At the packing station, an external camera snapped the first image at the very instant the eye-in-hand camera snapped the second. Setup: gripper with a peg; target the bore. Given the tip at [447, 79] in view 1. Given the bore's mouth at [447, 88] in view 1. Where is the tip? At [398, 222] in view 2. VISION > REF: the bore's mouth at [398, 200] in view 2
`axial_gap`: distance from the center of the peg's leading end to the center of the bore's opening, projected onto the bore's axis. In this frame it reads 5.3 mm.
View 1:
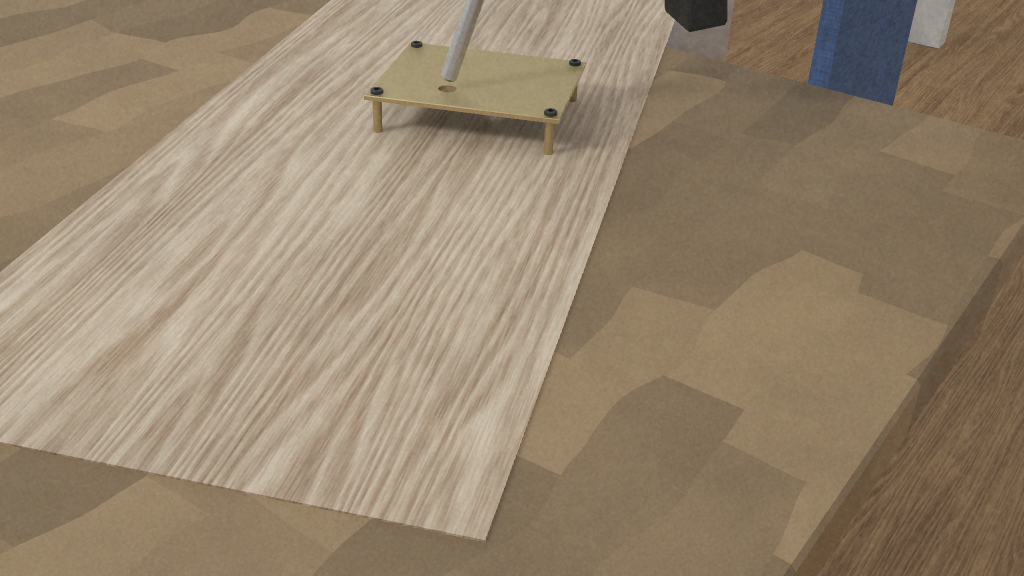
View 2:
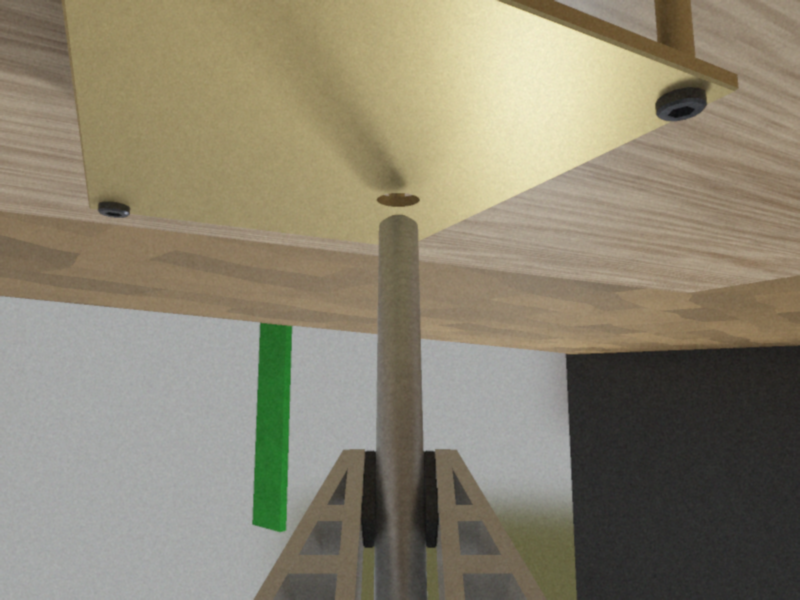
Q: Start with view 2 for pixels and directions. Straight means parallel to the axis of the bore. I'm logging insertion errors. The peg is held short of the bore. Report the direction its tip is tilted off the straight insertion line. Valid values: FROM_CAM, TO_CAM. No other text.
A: FROM_CAM
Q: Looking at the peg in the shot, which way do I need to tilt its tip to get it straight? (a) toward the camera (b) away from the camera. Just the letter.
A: a
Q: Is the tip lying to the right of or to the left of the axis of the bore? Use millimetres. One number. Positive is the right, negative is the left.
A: 0.0
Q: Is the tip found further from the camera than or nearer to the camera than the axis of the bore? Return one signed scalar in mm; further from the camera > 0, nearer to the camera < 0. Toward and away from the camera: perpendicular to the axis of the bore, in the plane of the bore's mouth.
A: -0.1
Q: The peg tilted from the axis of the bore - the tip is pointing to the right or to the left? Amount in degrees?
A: 0 degrees
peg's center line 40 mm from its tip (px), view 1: [471, 10]
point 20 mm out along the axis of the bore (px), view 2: [398, 284]
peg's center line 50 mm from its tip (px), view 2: [399, 440]
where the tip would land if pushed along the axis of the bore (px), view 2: [398, 200]
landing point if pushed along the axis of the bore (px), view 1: [447, 88]
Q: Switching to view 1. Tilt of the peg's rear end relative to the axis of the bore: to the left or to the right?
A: right
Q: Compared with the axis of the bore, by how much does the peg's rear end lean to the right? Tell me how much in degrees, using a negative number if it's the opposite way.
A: 18
